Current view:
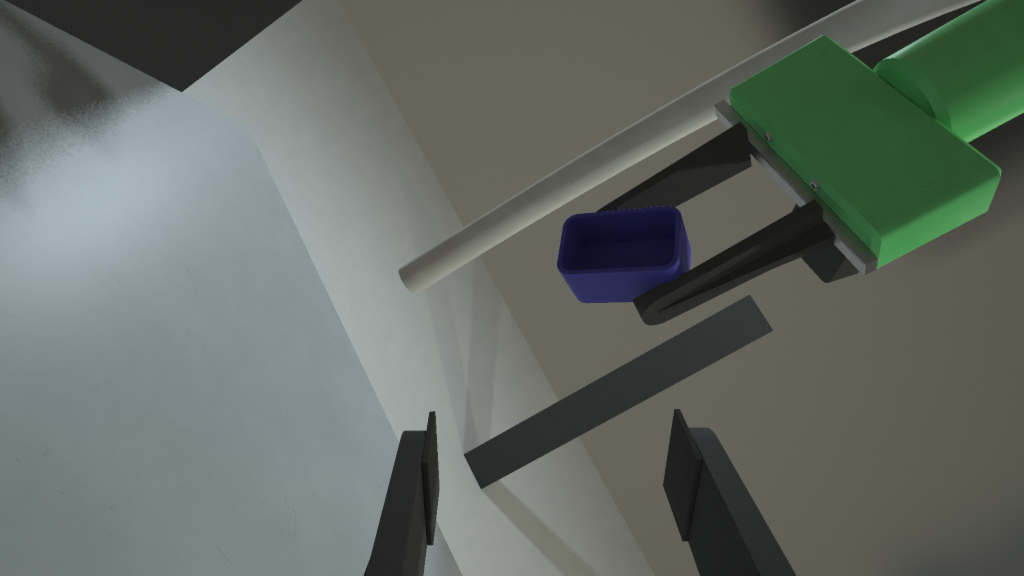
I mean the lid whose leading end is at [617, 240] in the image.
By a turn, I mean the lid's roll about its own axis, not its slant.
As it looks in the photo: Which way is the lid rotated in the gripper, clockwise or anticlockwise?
Clockwise
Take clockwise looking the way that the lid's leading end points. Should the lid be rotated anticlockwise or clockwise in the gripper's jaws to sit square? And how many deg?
Clockwise, 31 degrees
